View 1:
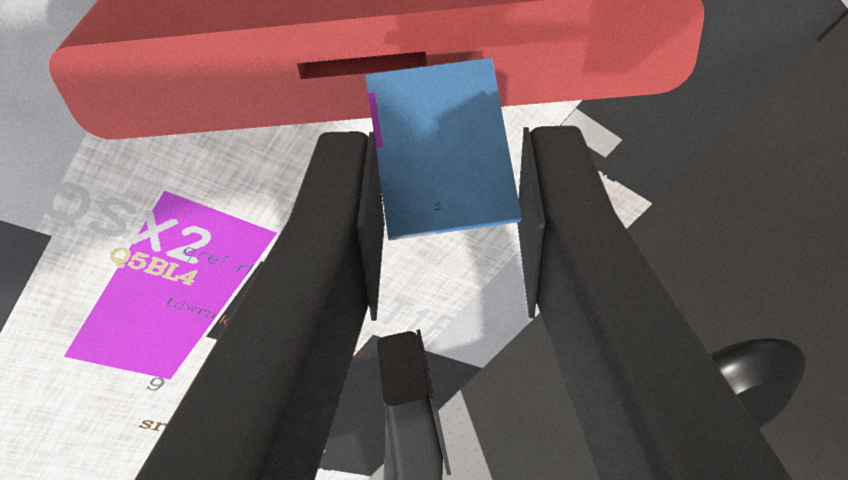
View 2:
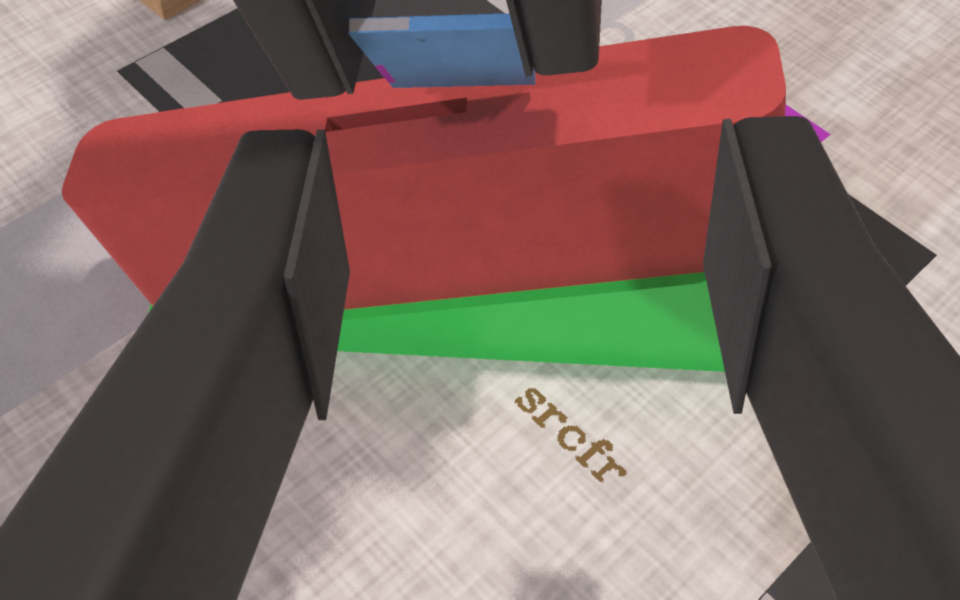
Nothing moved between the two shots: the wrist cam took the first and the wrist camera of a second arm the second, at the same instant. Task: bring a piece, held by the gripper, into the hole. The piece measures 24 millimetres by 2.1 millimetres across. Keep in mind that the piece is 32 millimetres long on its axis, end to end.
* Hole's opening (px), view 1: (362, 65)
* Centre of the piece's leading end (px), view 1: (428, 68)
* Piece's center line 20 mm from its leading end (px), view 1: (444, 167)
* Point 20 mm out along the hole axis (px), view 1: (352, 123)
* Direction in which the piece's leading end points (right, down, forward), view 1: [-0.14, -0.96, 0.24]
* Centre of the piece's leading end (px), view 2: (463, 80)
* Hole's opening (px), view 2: (395, 114)
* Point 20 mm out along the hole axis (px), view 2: (358, 25)
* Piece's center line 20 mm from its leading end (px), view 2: (446, 47)
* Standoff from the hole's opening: 4.8 mm
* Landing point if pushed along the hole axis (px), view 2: (470, 100)
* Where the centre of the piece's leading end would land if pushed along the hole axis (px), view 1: (429, 55)

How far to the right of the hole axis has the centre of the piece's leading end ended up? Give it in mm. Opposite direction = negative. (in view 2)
12.9

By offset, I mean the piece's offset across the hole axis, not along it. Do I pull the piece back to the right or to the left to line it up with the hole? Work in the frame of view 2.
left

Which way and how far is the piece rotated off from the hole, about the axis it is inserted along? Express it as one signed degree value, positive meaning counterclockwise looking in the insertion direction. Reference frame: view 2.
-3.8°

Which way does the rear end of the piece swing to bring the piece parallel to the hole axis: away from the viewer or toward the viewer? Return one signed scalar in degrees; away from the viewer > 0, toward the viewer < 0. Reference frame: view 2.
33.4

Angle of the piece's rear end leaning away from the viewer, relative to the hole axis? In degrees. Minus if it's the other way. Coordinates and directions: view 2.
-33.4

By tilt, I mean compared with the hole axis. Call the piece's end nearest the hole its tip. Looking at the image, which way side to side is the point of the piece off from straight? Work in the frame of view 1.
Left

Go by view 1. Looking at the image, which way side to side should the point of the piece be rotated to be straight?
Right

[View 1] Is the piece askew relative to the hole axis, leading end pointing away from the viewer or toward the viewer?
Toward

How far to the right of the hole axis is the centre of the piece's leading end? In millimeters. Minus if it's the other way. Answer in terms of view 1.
12.8

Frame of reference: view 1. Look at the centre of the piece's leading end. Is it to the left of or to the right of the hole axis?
Right
